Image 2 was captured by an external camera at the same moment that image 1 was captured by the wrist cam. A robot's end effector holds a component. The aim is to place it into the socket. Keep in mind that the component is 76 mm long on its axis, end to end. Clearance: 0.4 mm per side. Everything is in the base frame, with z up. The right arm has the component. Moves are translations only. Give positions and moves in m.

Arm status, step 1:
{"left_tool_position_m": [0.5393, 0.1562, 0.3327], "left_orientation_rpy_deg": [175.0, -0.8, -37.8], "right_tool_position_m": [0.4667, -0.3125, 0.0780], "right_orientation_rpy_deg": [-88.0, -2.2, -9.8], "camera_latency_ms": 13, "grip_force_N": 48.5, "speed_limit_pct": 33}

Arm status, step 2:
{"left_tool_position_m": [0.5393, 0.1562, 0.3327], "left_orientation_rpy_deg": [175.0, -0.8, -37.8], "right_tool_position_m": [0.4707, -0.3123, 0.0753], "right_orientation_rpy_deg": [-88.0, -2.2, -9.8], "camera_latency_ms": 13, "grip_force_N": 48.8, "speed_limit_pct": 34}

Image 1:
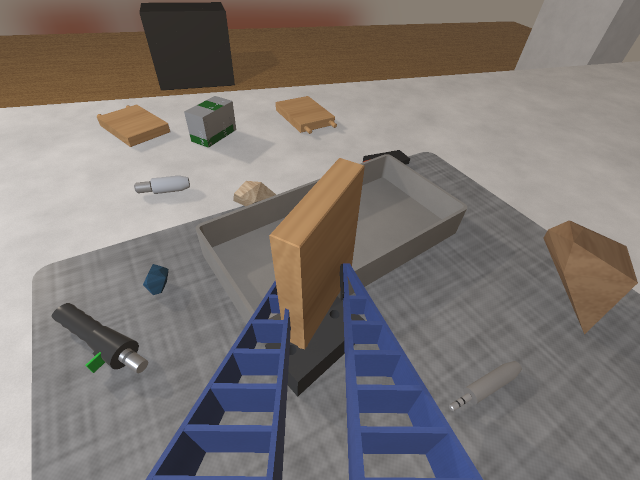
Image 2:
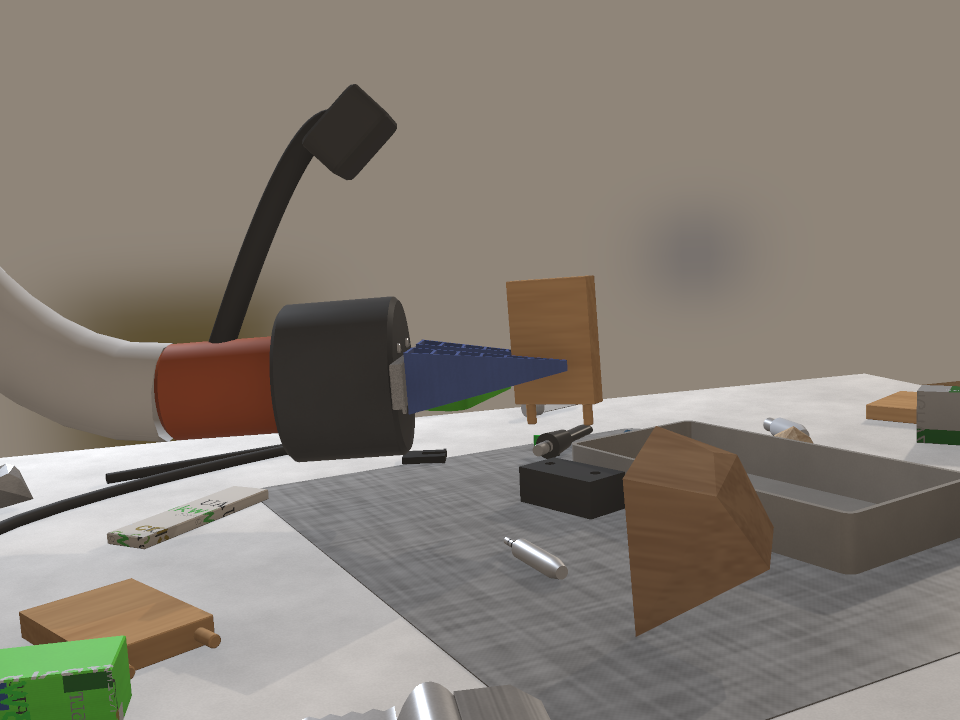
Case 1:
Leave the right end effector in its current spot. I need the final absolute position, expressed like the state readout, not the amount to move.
[0.4707, -0.3123, 0.0753]
